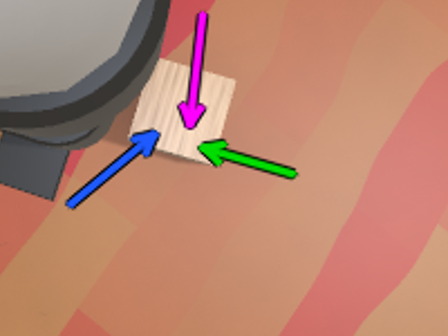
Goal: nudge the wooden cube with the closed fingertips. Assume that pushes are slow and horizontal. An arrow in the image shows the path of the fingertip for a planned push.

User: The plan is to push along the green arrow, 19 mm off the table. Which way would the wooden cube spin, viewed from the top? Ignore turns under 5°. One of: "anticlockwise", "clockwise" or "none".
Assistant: clockwise
